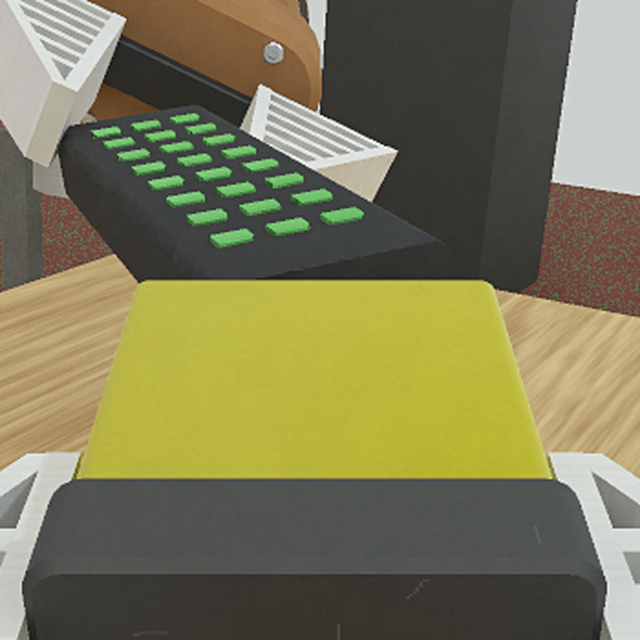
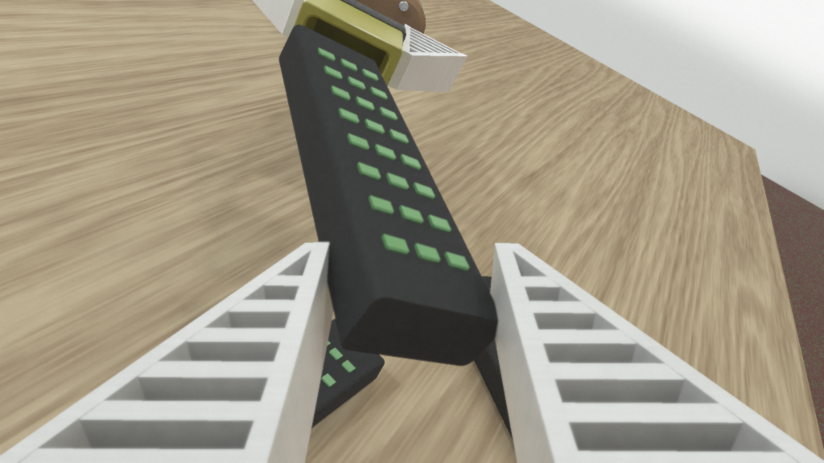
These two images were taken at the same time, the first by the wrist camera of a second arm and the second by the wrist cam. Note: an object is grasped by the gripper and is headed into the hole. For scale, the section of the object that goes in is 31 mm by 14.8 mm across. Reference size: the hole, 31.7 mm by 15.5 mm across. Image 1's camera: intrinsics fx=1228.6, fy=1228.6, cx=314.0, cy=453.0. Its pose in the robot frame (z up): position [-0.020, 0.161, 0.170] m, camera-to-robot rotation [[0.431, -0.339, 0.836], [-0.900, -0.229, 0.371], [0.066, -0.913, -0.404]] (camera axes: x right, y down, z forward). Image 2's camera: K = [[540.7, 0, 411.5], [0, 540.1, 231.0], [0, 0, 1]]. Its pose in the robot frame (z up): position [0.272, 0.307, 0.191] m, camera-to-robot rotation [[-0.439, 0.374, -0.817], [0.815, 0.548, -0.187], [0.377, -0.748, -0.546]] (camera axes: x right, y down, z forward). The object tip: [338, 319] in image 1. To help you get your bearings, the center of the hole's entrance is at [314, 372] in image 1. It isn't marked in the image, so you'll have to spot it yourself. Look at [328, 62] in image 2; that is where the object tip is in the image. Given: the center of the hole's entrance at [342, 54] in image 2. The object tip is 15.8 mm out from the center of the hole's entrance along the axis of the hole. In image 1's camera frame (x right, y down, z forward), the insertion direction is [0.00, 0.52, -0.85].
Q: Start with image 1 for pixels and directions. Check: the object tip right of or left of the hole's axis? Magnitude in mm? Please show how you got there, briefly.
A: Tip at [338, 319], hole at [314, 372]
Gap along the axis ≈ 15.8 mm
Pushed straight in, it lands at [341, 379]
Its miss has a component of 26.6 px right
Scale that way ≈ 8.92 px/mm
Offset = 26.6 / 8.92 = 3.0 mm
=> right, 3.0 mm

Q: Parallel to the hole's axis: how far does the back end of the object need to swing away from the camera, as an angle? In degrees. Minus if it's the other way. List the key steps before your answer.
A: Tip at [338, 319]
50 mm back along its center line: [225, 226]
If it were straight, that would be at [333, 184]
The difference has a component of 32.4 px away from the camera
At about 6.07 px/mm, that's 32.4 / 6.07 = 5.3 mm
Its back end leans asin(5.3 / 50) = 6° that way, so its tip points toward the camera
=> -6

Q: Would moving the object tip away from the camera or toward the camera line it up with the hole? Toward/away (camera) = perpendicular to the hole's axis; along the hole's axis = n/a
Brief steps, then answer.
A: Tip at [338, 319], hole at [314, 372]
Gap along the axis ≈ 15.8 mm
Pushed straight in, it lands at [341, 379]
Its miss has a component of 7.7 px away from the camera
Scale that way ≈ 7.91 px/mm
Offset = 7.7 / 7.91 = 1.0 mm
=> toward

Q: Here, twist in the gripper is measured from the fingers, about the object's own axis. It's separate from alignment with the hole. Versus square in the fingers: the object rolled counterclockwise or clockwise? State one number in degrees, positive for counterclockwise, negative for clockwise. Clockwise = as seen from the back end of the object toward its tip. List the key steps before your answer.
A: Across its tip, its midline runs from [218, 346] to [452, 294]
Square in the fingers, that would run from [229, 275] to [438, 360]
So it's rolled about 33° clockwise
=> -33

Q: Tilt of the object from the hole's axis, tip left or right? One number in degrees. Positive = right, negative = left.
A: 20

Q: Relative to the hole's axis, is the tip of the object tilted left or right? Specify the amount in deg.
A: right, 20 degrees

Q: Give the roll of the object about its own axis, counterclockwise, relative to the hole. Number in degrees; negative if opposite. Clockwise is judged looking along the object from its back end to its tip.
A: -5

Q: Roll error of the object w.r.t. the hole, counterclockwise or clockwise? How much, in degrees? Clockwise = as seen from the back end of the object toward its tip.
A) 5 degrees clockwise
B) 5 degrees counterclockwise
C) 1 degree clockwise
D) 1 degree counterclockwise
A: A
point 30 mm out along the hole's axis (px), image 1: [314, 267]
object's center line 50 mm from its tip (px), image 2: [358, 143]
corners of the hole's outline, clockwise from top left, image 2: [309, 14], [391, 54], [373, 93], [293, 54]
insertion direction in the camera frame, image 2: [-0.01, -0.47, 0.88]
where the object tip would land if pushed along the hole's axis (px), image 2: [333, 53]
